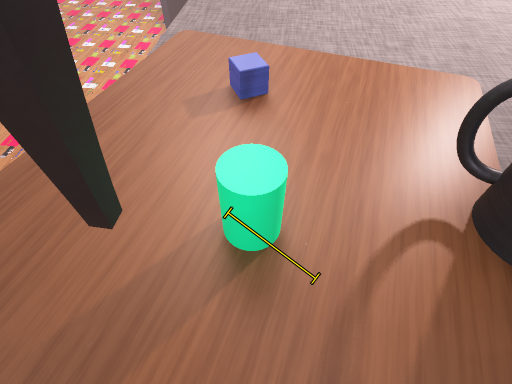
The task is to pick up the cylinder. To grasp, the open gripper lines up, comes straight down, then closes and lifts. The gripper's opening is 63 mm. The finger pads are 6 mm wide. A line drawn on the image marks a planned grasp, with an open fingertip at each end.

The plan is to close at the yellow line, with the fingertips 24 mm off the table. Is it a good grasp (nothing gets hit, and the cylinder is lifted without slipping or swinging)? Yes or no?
No
